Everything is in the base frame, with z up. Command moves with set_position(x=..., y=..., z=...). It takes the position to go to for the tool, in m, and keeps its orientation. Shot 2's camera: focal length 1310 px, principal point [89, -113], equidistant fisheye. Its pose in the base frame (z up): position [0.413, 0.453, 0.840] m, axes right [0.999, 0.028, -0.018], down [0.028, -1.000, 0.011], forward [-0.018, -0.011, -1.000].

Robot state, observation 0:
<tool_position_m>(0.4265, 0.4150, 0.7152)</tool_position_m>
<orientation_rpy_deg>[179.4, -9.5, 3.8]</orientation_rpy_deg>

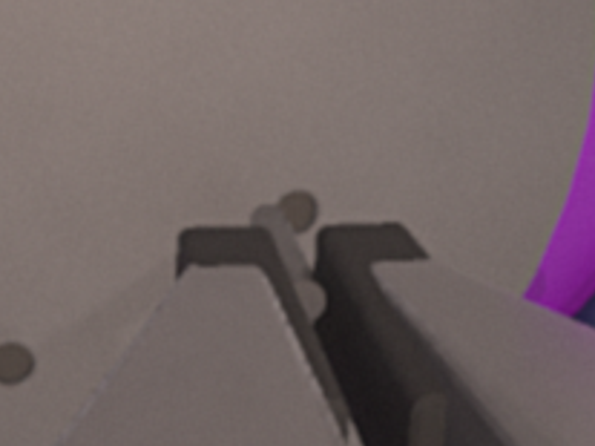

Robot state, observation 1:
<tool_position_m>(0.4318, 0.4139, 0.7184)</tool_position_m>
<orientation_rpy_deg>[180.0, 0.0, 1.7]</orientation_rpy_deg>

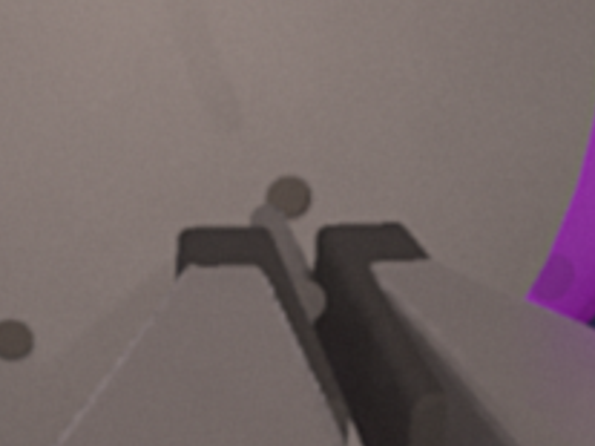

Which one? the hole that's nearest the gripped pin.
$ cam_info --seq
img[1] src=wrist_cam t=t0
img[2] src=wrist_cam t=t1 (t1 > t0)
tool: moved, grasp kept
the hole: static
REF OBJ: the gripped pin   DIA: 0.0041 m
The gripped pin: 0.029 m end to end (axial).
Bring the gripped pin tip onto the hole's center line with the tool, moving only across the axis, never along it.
set_position(x=0.4354, y=0.4143, z=0.7184)
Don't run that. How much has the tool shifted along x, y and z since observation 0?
(0.0053, -0.0011, 0.0032)
